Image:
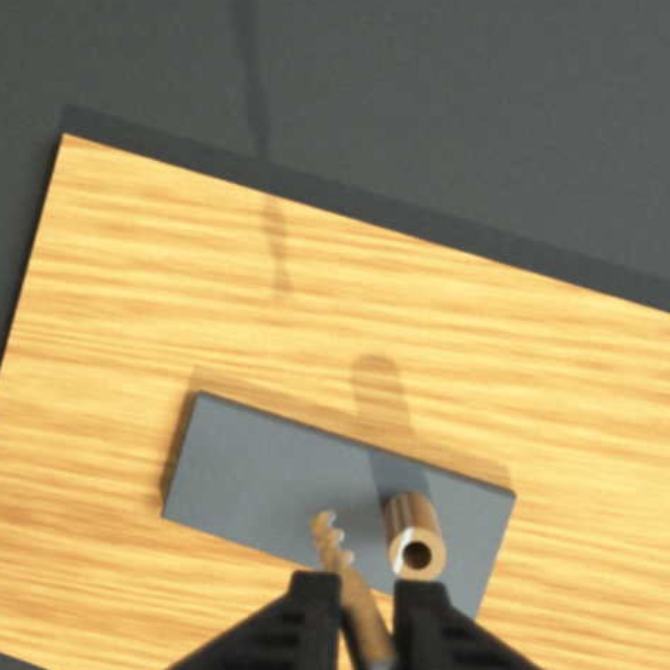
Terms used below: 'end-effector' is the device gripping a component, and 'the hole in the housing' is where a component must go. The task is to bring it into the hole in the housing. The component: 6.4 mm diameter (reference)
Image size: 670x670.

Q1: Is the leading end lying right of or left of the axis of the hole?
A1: left
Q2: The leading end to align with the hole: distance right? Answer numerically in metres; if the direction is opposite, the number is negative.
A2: 0.0212
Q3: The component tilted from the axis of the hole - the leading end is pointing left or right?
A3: left
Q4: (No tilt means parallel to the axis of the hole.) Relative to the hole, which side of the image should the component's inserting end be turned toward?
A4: Right
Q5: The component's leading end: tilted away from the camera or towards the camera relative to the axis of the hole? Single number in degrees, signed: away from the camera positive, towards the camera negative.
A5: 7.4
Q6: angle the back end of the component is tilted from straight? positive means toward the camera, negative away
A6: +7.4°
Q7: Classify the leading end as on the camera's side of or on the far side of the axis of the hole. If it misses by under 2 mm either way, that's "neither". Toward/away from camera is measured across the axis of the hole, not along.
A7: camera's side
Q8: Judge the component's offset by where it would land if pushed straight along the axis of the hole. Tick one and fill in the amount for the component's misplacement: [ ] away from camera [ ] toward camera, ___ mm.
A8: Toward camera, 12.5 mm
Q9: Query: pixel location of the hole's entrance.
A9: (416, 555)
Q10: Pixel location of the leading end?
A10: (322, 519)
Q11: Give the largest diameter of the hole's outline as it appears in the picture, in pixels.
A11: 31 px
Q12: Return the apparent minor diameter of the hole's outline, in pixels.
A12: 29 px
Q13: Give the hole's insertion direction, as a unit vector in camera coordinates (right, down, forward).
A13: [0.11, -0.06, 0.99]
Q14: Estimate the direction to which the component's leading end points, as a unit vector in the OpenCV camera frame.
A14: [-0.02, 0.07, 1.00]
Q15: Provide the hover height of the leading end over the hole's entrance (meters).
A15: 0.0090 m
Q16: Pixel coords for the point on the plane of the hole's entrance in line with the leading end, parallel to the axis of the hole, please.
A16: (324, 505)
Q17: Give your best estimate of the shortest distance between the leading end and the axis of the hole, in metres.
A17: 0.0246 m
